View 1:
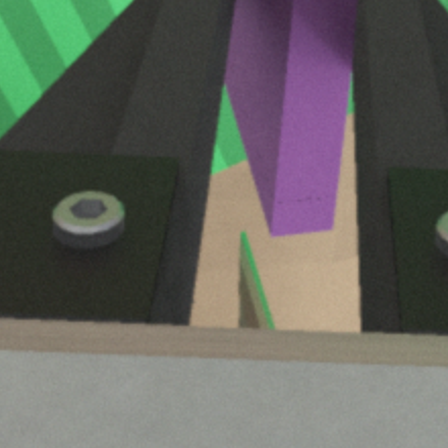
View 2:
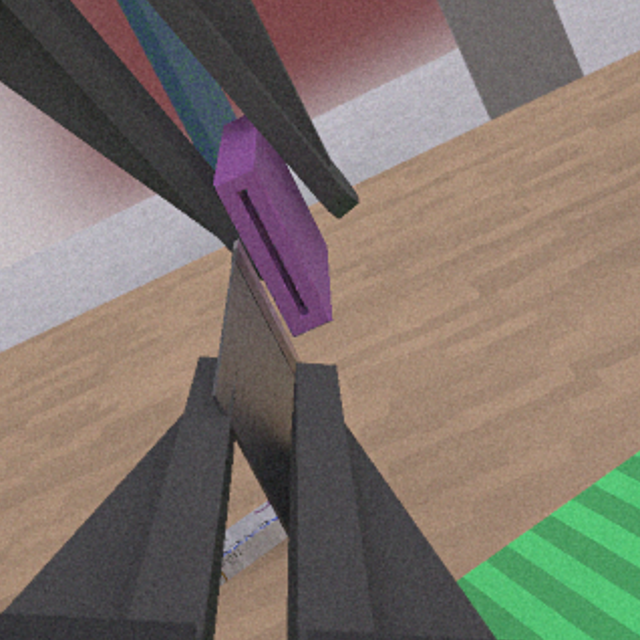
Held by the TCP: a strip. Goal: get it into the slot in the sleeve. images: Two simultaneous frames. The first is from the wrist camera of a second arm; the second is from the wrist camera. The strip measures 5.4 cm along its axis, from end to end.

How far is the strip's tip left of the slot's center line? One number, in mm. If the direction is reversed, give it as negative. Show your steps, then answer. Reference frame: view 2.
Tip at (271, 308), slot at (274, 255)
Gap along the axis ≈ 20.7 mm
Pushed straight in, it lands at (273, 255)
Its miss has a component of 0.7 px left
Scale that way ≈ 6.55 px/mm
Offset = 0.7 / 6.55 = 0.1 mm
Answer: 0.1
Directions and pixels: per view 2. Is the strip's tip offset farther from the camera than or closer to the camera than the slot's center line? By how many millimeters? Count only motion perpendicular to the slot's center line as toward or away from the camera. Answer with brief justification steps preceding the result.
View 2: tip at (271, 308), slot at (274, 255)
View 1: tip at (260, 288), slot at (273, 152)
Let g be the gap along the axis, d the offset away from view 2's camera, and s the offset to the right in view 2
s ≈ -0.1 mm
In view 2 it looks 7.4 mm out along the axis: 0.35 g + 0.94 d = 7.4
In view 1 it looks 16.2 mm out along the axis: 0.78 g - 0.45 d - 0.43 s = 16.2
Solving: g = 20.8 mm, d = 0.1 mm
Answer: 0.1 mm farther
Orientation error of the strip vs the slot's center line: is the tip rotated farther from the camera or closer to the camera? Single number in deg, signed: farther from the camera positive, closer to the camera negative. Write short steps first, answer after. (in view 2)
If it were straight, the strip would be seen about 23° from end-on
It's seen about 19° from end-on
Its tail end leans 23 - 19 = 4° closer to the camera, so its tip points farther from the camera
Answer: 4
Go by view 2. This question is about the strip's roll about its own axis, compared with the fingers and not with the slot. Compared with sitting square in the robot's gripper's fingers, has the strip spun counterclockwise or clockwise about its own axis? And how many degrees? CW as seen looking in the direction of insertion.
29 degrees counterclockwise
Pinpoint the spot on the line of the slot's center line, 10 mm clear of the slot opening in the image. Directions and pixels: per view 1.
(267, 220)
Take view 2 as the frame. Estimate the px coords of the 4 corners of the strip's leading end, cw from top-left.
(234, 242), (239, 240), (306, 372), (302, 374)
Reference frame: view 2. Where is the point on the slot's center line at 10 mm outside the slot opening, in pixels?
(273, 279)
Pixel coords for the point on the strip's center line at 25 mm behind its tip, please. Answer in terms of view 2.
(268, 376)
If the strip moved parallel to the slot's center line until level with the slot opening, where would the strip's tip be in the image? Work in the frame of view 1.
(272, 153)
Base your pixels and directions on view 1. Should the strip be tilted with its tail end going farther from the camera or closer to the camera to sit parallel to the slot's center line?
farther
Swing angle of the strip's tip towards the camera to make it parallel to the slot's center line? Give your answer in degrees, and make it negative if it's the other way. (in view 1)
3
